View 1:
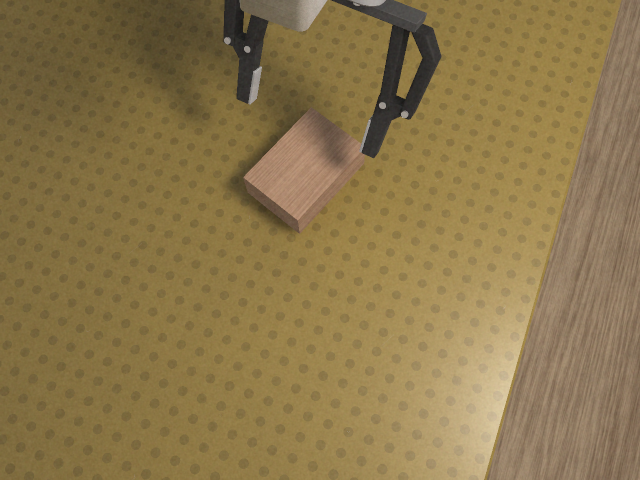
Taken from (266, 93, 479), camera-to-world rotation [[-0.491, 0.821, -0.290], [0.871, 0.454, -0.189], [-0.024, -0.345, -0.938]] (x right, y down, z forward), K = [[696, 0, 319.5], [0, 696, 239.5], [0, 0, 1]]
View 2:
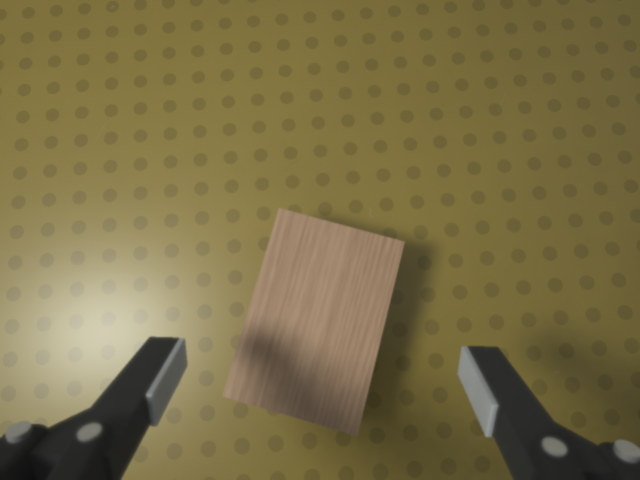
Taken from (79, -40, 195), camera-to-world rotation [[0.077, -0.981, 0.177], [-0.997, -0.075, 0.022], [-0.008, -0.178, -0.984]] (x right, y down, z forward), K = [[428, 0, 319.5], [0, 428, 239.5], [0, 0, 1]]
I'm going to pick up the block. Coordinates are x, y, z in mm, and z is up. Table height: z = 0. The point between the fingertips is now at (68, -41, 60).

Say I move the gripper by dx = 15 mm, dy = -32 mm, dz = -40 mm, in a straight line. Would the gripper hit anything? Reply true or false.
true
